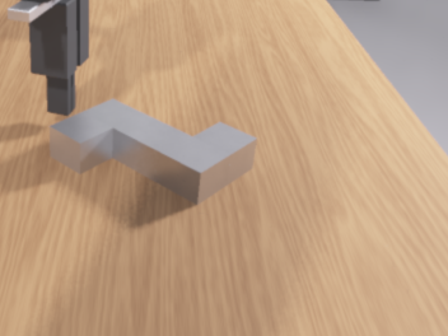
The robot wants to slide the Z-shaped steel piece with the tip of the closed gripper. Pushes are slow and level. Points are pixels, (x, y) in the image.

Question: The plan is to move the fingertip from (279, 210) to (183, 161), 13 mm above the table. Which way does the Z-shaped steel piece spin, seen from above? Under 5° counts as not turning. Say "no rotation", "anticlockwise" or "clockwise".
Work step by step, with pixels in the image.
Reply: In the image, it goes mostly left.
The center of mass is at (151, 147).
The push's line passes through the center of mass.
Pushing left, through the center of mass, slides it with almost no turn.
Answer: no rotation
